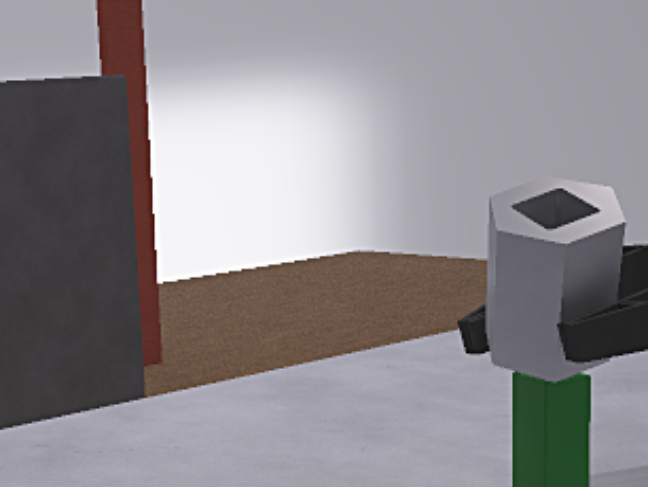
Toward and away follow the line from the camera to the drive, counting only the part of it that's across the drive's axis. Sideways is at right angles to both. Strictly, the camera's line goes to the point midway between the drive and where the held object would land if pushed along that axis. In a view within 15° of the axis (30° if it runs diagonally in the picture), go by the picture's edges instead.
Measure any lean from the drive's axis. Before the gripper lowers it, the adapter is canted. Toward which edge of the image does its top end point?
Right

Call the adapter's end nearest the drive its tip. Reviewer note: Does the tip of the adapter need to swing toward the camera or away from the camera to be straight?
The tip needs to swing 26.3° toward the camera.

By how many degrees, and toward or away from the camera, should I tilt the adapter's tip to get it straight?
26.3 degrees, toward the camera.

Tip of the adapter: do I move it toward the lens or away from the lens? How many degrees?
Toward the lens, 26.3°

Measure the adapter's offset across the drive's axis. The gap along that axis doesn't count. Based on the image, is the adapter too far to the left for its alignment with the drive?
Yes
